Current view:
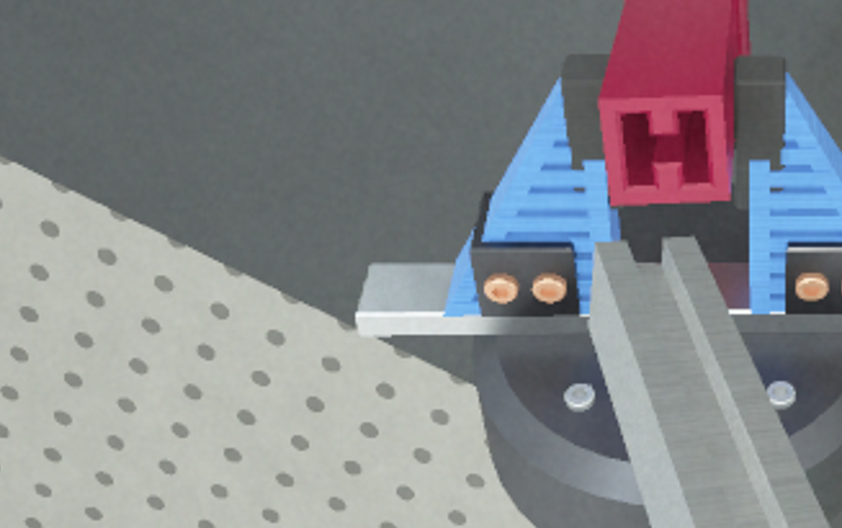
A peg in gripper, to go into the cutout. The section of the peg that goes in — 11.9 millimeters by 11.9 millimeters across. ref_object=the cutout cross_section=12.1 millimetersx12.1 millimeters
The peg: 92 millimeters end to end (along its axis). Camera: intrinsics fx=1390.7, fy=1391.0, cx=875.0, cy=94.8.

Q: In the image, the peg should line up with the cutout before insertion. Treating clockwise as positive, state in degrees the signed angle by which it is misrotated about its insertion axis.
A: +10°
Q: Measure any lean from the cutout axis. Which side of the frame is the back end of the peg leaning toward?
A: Right
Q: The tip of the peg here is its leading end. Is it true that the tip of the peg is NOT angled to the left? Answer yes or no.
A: no
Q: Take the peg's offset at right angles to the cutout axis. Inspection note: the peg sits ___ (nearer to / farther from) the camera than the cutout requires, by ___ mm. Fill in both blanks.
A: Nearer to, 3.8 mm
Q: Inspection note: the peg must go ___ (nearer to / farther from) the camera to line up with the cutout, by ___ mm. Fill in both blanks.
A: Farther from, 3.8 mm
